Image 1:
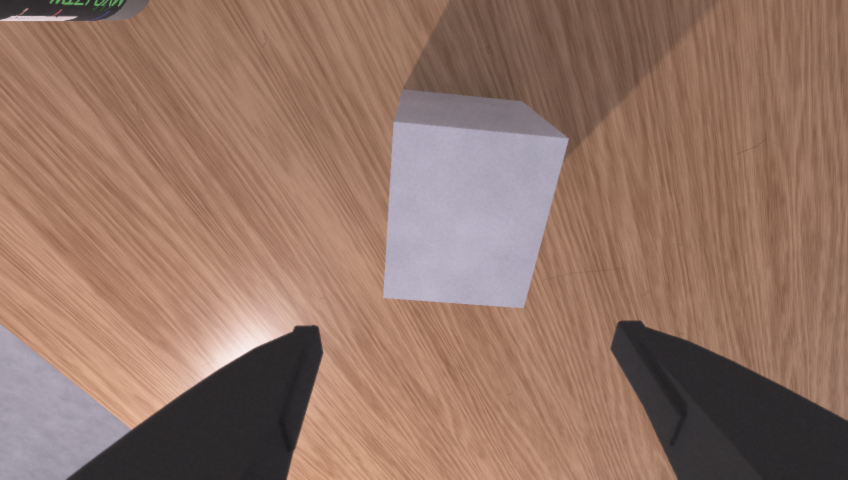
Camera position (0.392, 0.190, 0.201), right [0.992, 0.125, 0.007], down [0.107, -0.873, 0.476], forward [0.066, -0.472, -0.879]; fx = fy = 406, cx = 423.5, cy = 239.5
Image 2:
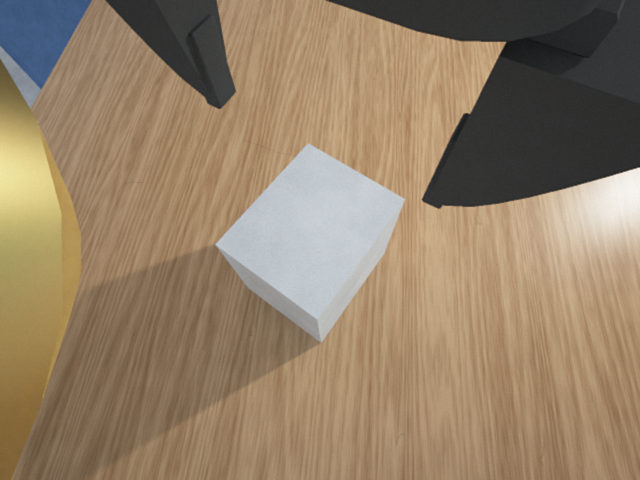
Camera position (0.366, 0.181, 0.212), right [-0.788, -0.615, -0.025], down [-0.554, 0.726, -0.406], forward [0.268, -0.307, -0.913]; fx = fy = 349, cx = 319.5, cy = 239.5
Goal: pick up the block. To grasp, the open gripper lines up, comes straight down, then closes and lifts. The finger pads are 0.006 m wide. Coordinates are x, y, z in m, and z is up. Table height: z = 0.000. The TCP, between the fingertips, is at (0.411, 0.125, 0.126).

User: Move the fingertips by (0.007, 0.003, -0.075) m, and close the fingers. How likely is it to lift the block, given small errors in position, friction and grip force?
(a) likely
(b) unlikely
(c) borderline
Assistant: a

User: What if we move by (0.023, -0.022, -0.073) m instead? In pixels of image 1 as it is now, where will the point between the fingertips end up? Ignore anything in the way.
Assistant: (492, 264)

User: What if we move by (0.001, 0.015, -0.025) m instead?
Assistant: (471, 235)
